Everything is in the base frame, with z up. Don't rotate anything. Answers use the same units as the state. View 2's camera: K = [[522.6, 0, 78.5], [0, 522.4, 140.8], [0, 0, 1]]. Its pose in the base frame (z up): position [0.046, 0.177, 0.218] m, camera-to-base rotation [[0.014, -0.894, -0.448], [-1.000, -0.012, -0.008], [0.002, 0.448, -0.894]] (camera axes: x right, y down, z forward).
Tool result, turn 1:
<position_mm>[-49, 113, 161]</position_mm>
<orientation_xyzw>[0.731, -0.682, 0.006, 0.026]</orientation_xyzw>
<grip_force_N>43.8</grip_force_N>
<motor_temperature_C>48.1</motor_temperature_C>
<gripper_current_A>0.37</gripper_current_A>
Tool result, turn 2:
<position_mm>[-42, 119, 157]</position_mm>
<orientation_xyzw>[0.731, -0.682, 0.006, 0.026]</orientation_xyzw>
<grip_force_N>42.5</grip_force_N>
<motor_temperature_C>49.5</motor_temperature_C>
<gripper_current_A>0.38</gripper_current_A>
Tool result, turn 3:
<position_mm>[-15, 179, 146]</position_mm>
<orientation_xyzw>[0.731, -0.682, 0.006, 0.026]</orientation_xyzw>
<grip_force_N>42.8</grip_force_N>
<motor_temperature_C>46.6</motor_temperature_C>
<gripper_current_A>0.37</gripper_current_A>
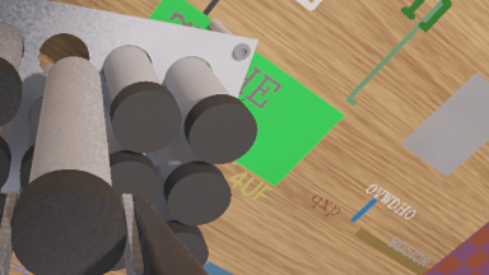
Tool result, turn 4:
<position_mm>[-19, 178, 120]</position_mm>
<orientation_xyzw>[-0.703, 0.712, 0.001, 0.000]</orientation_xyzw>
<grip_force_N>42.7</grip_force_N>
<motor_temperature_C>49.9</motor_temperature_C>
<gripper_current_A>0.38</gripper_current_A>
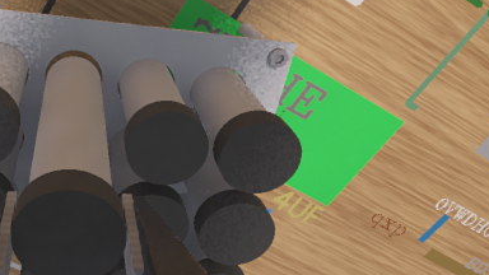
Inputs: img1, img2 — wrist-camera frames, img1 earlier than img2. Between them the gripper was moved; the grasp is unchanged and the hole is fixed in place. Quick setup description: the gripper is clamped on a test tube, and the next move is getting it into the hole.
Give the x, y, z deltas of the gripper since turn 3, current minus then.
[-4, -1, -26]
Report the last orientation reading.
[-0.703, 0.712, 0.001, 0.000]
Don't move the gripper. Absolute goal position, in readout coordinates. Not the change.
[-19, 178, 120]
